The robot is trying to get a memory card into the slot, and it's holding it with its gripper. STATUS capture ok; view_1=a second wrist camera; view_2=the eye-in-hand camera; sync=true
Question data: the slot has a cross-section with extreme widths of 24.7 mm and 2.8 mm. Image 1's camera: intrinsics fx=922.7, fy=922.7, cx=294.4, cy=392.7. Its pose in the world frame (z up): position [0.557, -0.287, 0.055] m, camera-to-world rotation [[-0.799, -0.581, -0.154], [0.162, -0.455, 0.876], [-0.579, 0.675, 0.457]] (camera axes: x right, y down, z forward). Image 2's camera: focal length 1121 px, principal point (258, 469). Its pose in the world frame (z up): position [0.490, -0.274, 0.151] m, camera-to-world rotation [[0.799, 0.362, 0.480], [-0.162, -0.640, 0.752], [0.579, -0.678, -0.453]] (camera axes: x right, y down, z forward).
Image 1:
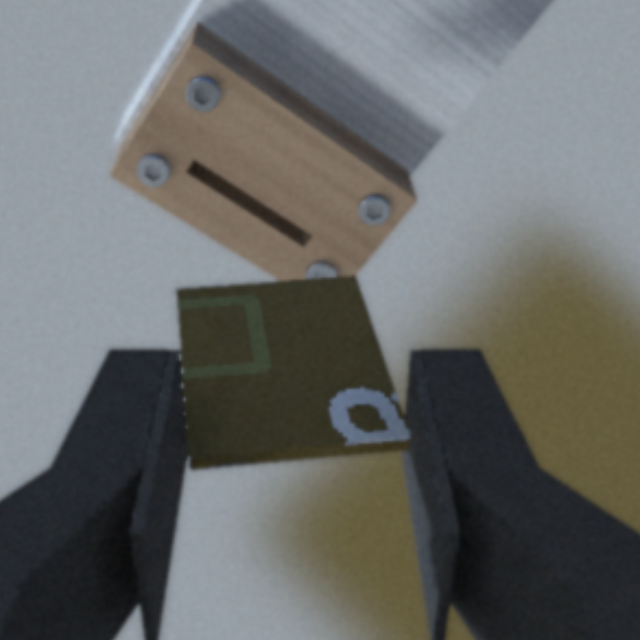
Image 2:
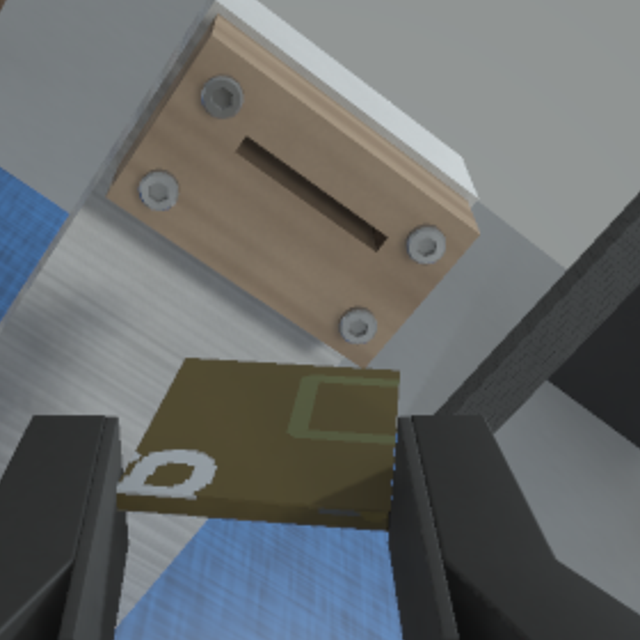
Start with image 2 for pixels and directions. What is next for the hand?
Swing the memory card's rear end 6° right and 6° farther from the camera, pivoting on its leading end. Twist it 35° clockwise, as seen from its rear end. Shift the memory card 3 mm right and 6 mm closer to the camera. Then push it straight in.
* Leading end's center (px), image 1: (266, 287)
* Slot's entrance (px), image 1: (250, 204)
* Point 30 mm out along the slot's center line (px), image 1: (247, 288)
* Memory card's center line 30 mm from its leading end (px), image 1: (298, 442)
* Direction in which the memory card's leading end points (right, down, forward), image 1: [-0.14, -0.65, 0.75]
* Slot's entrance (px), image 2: (313, 195)
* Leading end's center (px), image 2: (291, 372)
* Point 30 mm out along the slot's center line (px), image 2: (317, 282)
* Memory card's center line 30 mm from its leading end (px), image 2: (253, 500)
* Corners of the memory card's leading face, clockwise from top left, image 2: (185, 356), (400, 369), (399, 387), (186, 374)
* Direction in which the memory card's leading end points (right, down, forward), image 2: [0.14, -0.45, 0.88]
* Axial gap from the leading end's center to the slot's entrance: 41 mm
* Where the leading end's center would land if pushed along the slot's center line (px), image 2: (291, 236)
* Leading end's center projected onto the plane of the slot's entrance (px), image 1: (267, 171)
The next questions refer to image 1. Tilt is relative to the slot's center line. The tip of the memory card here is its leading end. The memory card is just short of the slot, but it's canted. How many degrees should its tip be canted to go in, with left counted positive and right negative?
-7°
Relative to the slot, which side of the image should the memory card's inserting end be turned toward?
Right
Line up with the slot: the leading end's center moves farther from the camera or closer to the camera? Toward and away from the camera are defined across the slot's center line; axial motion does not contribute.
Farther
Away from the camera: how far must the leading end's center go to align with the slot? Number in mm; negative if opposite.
6
